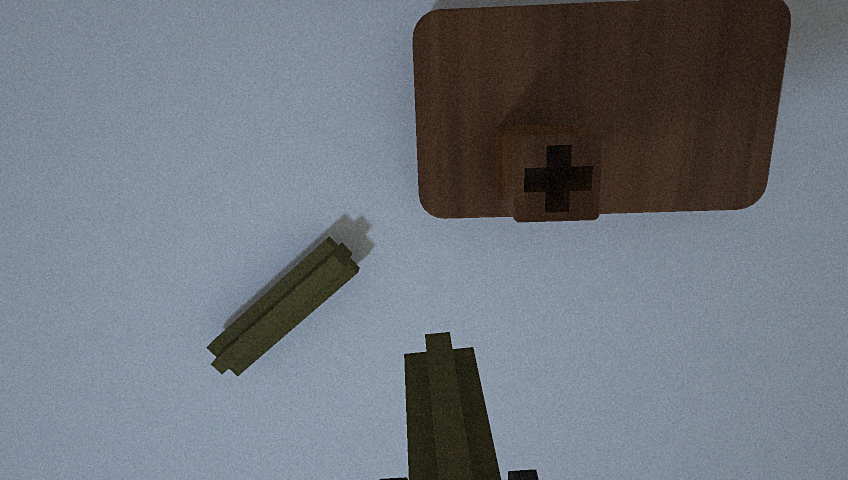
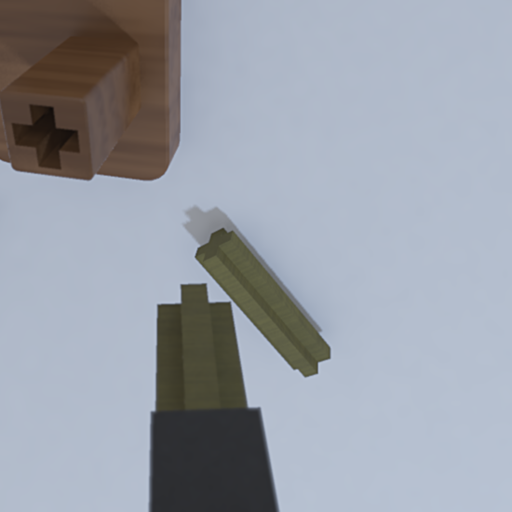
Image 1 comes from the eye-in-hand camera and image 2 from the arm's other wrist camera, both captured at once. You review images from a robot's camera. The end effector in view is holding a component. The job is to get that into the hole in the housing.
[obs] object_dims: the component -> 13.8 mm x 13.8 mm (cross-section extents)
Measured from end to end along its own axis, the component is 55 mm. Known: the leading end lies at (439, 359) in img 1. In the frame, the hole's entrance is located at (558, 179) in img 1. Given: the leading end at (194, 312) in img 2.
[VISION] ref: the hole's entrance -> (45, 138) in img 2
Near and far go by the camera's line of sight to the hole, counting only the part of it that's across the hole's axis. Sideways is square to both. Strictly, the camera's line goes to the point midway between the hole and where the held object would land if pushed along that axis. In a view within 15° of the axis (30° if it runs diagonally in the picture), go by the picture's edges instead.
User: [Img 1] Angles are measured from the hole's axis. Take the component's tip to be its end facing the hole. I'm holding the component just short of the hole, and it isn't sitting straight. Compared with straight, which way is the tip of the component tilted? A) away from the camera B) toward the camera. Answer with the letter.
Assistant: B
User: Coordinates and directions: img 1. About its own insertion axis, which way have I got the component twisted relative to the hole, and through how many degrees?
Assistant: Counterclockwise, through 2 degrees.
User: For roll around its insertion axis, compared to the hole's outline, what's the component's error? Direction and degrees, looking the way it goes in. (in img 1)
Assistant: Counterclockwise 2°
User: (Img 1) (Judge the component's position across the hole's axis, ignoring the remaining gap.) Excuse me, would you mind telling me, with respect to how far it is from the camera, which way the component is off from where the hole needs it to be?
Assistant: Too far from the camera
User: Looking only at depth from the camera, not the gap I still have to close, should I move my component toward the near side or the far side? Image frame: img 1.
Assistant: Toward the near side.
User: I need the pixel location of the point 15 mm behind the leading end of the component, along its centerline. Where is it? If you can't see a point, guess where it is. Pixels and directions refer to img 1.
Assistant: (446, 419)
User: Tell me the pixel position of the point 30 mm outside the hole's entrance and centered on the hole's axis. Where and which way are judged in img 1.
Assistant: (603, 210)
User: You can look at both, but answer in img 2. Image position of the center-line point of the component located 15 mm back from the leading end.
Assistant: (198, 375)
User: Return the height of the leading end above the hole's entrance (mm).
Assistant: 14.2
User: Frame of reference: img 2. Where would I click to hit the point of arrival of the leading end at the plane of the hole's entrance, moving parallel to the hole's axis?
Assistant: (207, 264)
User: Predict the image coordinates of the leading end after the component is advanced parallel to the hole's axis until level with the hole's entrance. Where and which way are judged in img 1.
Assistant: (439, 328)
